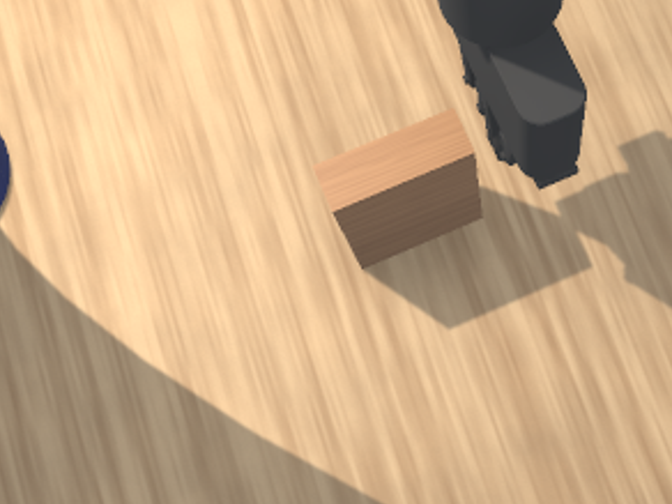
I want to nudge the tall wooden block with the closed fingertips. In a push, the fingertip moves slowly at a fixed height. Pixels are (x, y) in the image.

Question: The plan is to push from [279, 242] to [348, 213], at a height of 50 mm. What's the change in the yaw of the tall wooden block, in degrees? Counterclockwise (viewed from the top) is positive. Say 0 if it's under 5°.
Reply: 0

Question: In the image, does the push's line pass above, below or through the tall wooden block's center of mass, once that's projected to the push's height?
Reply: Through it

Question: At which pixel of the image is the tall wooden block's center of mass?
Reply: [404, 194]
